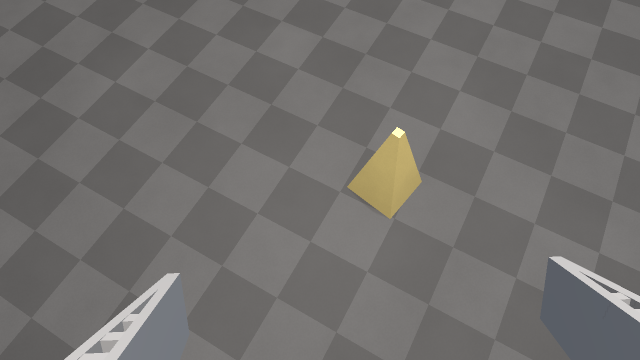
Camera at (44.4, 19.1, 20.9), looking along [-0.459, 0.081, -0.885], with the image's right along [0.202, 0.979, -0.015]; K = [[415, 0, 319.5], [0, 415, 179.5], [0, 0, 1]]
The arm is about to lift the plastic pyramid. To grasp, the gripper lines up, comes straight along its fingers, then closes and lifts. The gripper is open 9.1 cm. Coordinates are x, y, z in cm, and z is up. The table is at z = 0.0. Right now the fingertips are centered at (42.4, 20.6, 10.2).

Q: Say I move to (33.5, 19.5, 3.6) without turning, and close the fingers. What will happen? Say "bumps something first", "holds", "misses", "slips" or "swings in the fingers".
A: bumps something first
